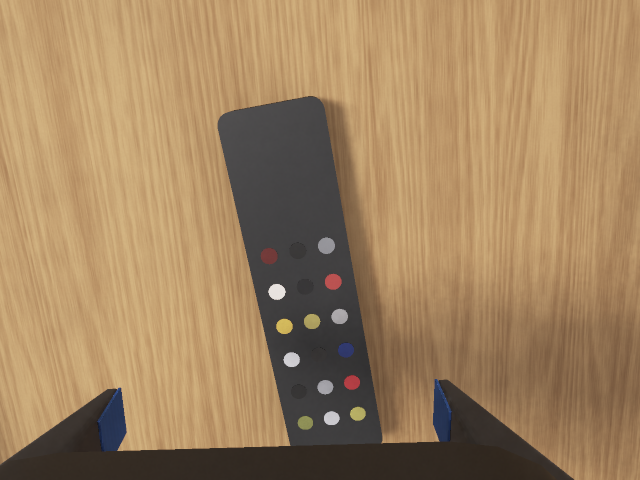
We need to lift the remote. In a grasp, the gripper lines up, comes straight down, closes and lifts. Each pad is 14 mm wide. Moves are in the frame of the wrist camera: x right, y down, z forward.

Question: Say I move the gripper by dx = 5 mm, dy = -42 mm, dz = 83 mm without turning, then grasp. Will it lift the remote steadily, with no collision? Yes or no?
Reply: Yes

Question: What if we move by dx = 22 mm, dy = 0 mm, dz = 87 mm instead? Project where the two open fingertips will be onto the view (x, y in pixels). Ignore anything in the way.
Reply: [245, 349] and [444, 344]
